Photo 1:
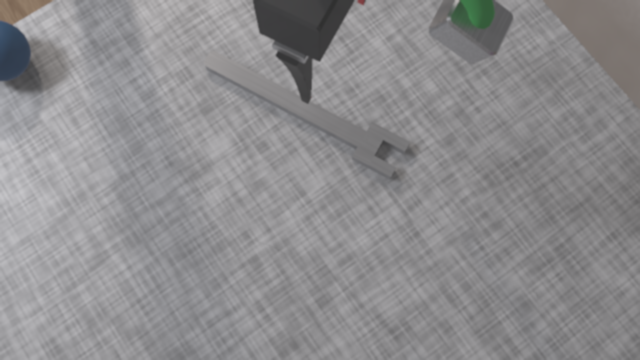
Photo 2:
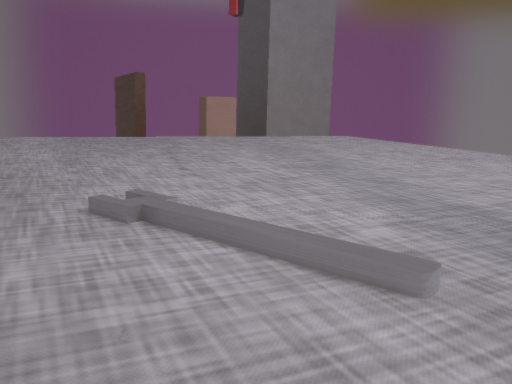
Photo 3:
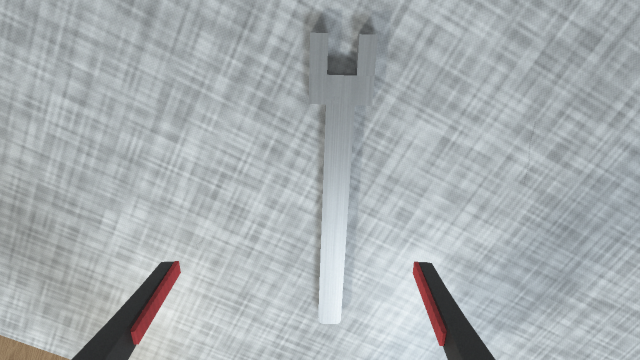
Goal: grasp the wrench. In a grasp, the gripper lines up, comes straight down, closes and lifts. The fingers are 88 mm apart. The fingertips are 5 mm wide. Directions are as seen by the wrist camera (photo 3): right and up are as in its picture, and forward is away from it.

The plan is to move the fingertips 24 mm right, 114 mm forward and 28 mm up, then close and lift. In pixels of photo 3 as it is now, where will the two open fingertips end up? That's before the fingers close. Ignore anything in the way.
(278, 186) and (407, 186)

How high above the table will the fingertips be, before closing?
3 mm

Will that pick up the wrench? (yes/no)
yes

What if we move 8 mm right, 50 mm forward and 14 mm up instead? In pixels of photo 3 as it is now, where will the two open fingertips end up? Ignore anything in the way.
(232, 215) and (403, 216)

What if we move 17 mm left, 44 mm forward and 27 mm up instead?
(179, 191) and (356, 191)
